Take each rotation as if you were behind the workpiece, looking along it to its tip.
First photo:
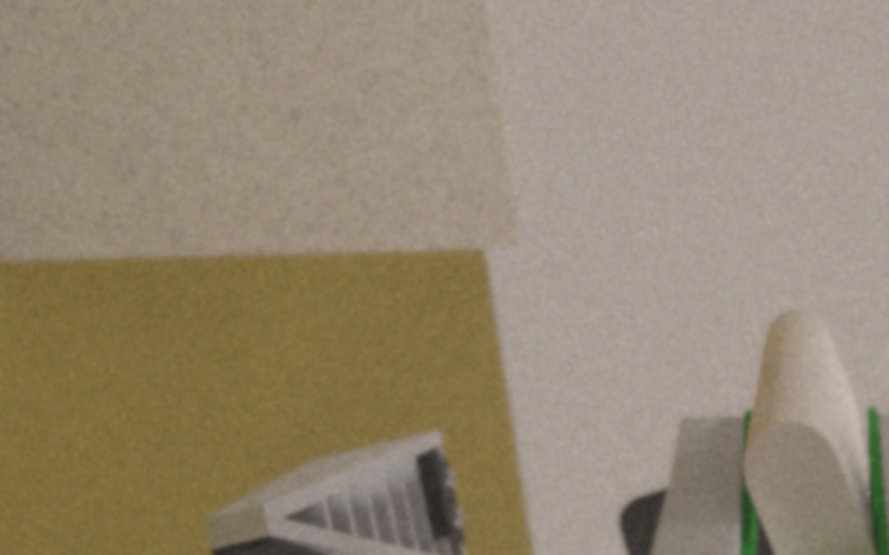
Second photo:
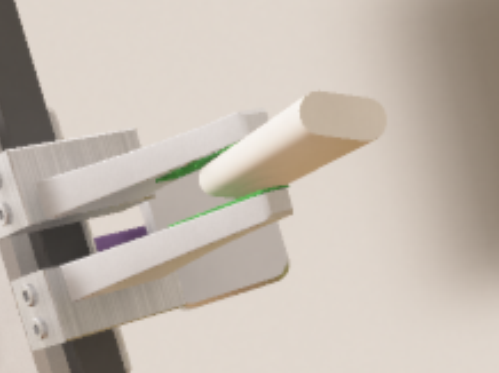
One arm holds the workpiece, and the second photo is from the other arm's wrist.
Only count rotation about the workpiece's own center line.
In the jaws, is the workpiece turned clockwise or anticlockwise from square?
anticlockwise

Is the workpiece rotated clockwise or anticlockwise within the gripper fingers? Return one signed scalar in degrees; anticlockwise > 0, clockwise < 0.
20.1

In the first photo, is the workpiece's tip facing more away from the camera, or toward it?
away
